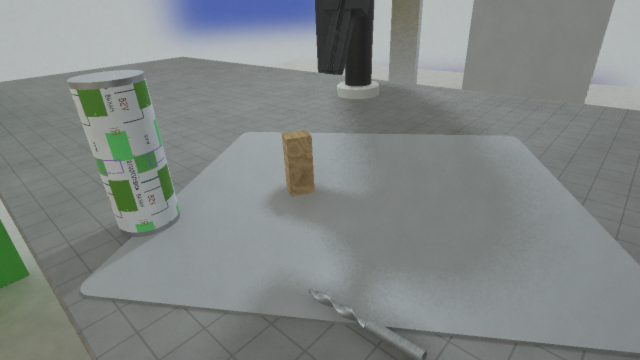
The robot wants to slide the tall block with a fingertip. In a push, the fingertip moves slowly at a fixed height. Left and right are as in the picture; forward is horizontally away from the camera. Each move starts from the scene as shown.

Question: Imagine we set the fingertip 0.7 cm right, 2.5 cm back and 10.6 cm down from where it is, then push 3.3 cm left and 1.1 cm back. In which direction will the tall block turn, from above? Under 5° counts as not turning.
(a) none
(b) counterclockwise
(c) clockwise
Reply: c

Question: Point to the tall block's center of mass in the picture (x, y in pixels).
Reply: (298, 163)

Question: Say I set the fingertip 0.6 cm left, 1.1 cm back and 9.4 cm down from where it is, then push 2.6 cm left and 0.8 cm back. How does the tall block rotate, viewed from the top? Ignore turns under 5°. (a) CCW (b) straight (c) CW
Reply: a

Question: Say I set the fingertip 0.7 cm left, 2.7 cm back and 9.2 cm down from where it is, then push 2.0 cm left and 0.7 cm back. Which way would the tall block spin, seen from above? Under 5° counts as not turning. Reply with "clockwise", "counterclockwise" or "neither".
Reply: clockwise

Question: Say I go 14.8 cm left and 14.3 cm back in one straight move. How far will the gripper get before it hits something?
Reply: All the way
